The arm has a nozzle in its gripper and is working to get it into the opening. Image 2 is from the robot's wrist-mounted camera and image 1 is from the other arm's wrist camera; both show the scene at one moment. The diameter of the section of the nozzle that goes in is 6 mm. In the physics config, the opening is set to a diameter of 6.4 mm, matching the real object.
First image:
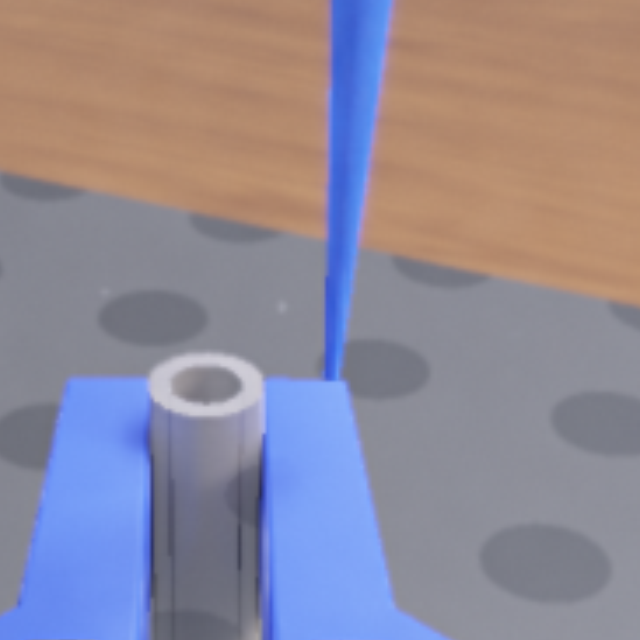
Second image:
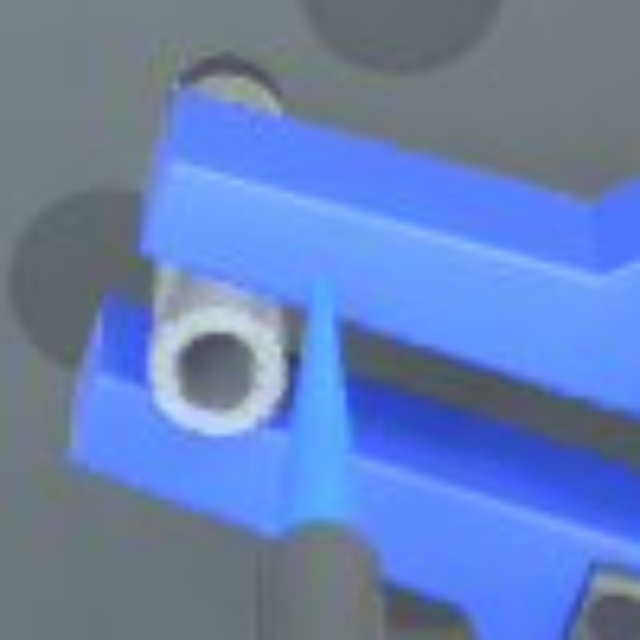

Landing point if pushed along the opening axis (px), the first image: x=329, y=412
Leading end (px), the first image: x=331, y=377
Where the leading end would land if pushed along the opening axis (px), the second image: x=320, y=264
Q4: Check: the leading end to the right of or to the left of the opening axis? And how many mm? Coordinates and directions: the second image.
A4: Right, 7 mm
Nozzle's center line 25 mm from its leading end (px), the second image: x=320, y=419
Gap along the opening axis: 4 mm
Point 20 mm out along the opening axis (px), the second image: x=213, y=491
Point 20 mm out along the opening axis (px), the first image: x=206, y=176
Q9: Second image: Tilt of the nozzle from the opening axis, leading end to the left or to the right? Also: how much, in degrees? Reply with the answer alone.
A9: Right, 1°
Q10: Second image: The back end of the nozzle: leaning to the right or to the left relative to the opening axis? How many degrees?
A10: Left, 1°
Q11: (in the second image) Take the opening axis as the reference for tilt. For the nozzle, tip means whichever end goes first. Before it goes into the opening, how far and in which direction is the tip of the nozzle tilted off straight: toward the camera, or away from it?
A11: 2° away from the camera
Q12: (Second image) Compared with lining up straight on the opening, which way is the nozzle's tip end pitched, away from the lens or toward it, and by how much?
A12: Away from the lens, 2°
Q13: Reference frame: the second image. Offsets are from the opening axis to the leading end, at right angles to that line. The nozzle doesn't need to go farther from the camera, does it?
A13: Yes, it does.
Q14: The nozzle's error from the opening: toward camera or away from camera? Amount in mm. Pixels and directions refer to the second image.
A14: Toward camera, 9 mm.
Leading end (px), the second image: x=320, y=283
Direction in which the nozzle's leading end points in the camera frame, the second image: [0.00, -0.52, 0.86]
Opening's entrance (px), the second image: x=217, y=372
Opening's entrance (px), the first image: x=206, y=384
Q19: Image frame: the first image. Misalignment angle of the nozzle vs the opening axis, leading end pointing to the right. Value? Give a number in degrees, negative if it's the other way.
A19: -2
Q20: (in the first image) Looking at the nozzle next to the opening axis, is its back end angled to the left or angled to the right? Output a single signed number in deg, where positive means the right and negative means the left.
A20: +2
